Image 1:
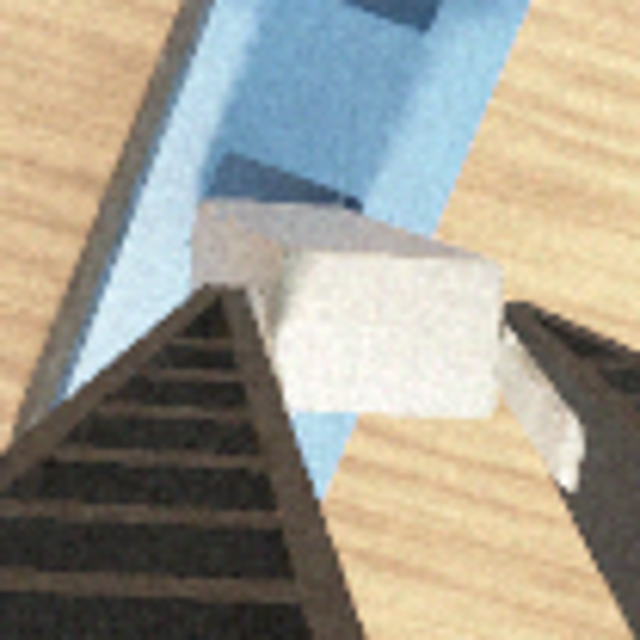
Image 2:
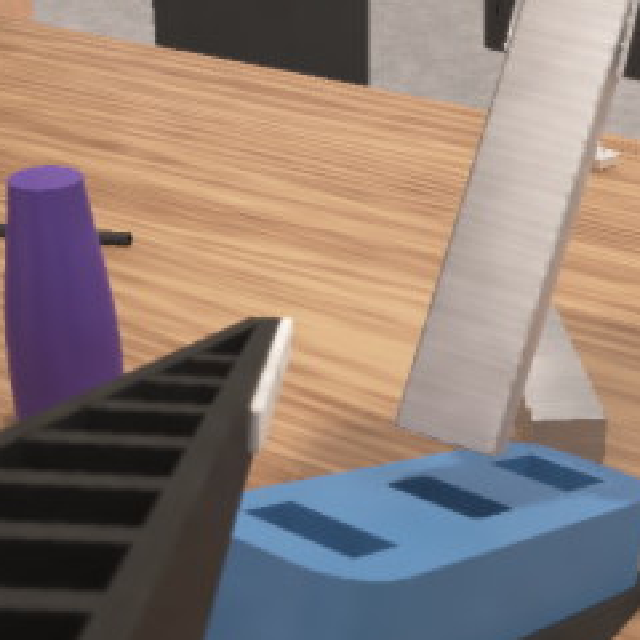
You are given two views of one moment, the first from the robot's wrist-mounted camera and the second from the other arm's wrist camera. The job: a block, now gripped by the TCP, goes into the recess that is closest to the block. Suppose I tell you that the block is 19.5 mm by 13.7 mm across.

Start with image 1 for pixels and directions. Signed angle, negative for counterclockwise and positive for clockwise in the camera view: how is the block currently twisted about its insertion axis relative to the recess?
-17.1°

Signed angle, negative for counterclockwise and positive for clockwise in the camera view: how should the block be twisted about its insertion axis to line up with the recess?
17.1°

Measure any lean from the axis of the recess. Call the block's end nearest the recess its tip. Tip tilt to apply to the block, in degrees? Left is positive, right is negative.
-3.3°

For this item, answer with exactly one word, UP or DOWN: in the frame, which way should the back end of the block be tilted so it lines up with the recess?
DOWN

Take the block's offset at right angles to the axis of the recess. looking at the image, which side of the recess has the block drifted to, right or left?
left

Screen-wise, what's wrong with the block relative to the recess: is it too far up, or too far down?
It's too far down on the screen.
